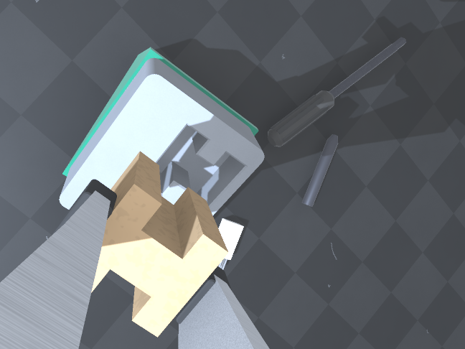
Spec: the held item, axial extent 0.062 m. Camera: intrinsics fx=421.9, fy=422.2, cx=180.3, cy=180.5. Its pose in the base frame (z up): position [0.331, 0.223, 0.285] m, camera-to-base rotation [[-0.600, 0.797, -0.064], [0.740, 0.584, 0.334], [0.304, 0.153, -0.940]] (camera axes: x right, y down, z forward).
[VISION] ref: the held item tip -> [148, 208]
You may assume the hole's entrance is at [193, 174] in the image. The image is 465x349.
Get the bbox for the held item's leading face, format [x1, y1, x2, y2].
[91, 156, 204, 257]

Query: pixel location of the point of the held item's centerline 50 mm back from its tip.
[146, 250]

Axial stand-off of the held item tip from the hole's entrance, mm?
45.3 mm

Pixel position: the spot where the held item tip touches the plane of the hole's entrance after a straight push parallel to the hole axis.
[148, 165]

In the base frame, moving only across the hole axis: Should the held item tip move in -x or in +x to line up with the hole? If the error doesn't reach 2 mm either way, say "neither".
-x

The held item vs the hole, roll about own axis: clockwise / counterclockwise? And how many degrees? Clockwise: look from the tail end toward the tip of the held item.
Clockwise, 1.5°

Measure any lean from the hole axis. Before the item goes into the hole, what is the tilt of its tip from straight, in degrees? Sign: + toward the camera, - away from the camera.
-15.0°

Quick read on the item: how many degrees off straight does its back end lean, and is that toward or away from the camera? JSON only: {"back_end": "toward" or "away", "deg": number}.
{"back_end": "toward", "deg": 15.0}

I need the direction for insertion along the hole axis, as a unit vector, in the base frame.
[-0.40, -0.04, -0.92]

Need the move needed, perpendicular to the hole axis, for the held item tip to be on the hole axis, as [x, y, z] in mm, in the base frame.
[-11.7, 23.5, 4.2]

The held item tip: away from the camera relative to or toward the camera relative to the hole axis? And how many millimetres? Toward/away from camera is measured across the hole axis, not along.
Toward, 8.7 mm

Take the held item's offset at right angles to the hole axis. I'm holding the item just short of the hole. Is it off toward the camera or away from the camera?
It's off toward the camera.

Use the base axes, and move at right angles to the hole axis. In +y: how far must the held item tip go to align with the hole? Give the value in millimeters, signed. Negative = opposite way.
+23.5

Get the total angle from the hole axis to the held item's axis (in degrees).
15.0°
